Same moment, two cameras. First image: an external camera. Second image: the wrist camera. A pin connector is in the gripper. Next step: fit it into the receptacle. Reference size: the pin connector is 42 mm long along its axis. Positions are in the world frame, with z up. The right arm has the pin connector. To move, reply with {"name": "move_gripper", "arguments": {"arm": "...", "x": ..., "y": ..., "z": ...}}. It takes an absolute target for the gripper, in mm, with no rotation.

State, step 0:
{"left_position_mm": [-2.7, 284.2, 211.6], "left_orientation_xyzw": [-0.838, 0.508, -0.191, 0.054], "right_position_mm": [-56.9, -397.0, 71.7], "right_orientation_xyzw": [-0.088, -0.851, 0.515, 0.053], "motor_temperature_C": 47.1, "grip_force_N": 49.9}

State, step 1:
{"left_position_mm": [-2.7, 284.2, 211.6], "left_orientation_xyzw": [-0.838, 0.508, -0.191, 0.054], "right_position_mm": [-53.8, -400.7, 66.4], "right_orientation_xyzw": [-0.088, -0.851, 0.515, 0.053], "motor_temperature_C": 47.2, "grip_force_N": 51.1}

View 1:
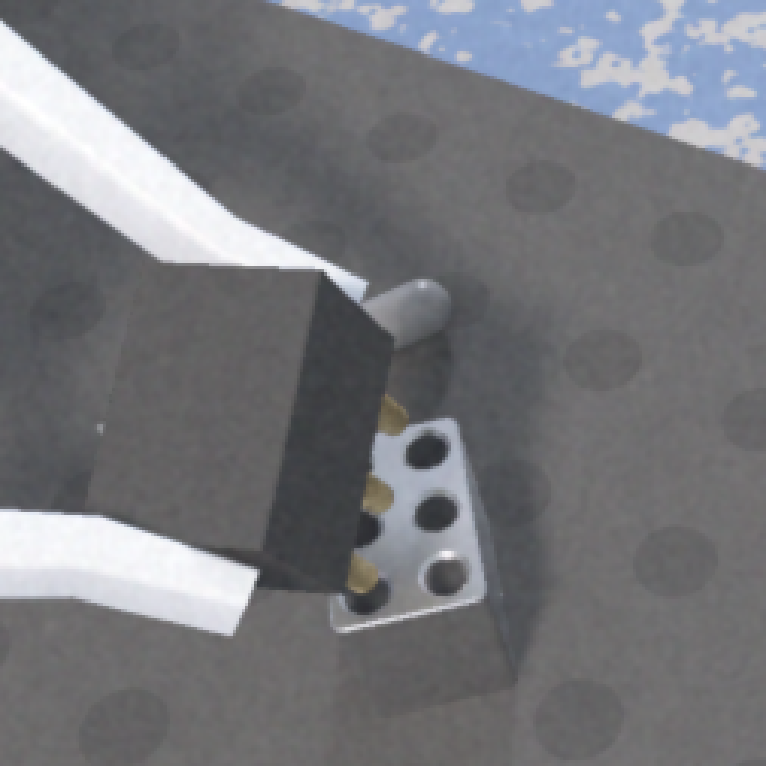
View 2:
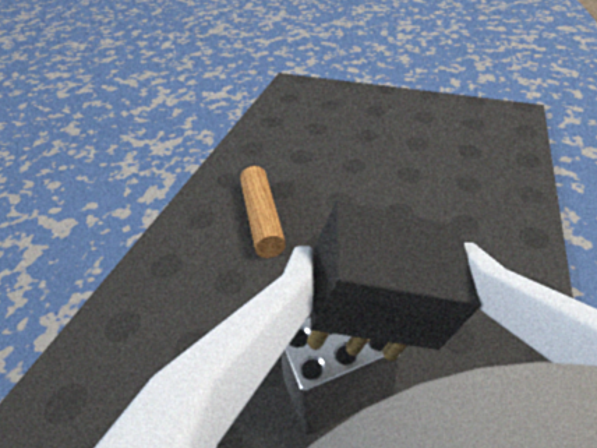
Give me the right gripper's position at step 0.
[-56.9, -397.0, 71.7]
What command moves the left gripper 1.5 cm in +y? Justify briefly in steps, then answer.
Now at [-2.7, 284.2, 211.6]
Move by [0.0, 15.0, 0.0]
x: -2.7 + 0.0 = -2.7
y: 284.2 + 15.0 = 299.2
z: 211.6 + 0.0 = 211.6
Answer: {"name": "move_gripper", "arguments": {"arm": "left", "x": -2.7, "y": 299.2, "z": 211.6}}
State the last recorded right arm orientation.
[-0.088, -0.851, 0.515, 0.053]
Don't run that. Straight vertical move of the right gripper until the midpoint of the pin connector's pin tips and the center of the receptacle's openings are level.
{"name": "move_gripper", "arguments": {"arm": "right", "x": -53.8, "y": -400.7, "z": 54.7}}
